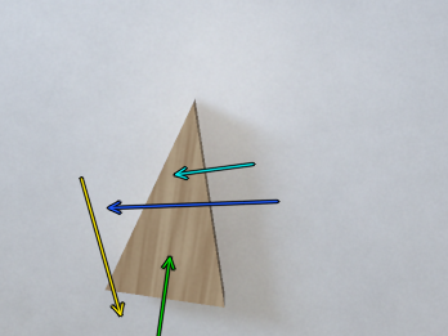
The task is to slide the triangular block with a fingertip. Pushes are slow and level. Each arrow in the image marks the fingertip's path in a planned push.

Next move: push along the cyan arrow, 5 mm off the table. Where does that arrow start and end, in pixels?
From (253, 164) to (175, 174)

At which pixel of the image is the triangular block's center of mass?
(175, 231)

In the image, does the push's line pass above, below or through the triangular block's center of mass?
Above it

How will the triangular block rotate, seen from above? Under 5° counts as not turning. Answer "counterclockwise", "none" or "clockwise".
counterclockwise
